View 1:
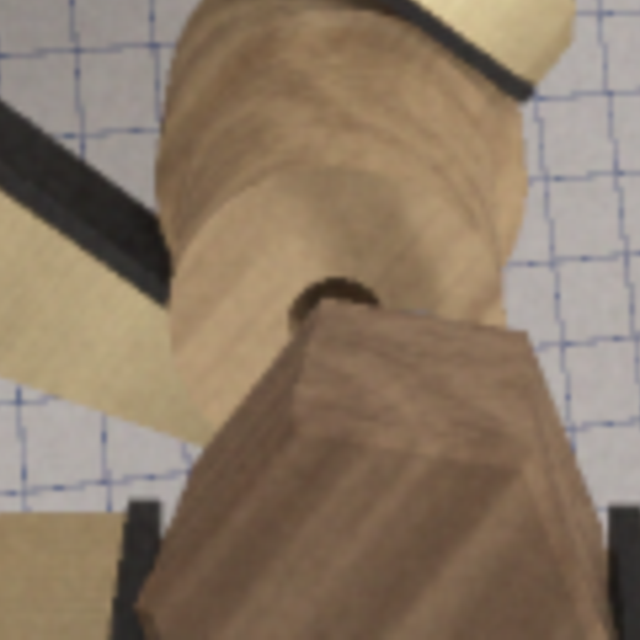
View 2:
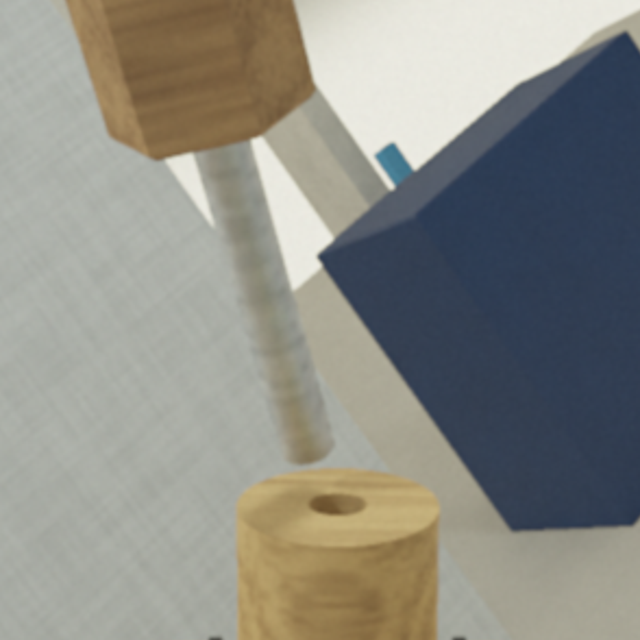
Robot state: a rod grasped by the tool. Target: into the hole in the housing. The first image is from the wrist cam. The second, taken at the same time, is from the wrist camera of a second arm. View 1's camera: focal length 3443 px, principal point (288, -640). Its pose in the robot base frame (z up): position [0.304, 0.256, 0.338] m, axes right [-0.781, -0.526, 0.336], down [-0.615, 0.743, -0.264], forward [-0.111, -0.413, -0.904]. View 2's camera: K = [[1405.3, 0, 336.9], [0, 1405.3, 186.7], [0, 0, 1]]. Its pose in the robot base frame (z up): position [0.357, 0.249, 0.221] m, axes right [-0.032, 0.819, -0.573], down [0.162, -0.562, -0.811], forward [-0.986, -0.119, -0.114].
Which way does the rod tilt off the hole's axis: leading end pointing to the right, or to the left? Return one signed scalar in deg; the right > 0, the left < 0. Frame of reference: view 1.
+2

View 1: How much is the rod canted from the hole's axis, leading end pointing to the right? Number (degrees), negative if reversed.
+2

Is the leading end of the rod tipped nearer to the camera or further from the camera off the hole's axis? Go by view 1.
Further

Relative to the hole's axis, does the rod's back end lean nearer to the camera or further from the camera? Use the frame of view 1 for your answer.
Nearer

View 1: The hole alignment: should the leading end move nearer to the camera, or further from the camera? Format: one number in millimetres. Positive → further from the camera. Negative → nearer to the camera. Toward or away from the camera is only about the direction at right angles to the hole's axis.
0
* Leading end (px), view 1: (414, 356)
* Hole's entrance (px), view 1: (336, 322)
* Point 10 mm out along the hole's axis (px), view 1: (333, 440)
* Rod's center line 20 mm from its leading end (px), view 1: (403, 452)
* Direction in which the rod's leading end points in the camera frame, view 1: [0.06, 0.11, 0.99]
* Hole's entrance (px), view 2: (337, 504)
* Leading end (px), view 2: (309, 451)
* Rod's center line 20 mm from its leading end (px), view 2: (240, 211)
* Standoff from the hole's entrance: 3 mm
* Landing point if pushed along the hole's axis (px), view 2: (309, 490)
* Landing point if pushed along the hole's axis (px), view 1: (414, 321)
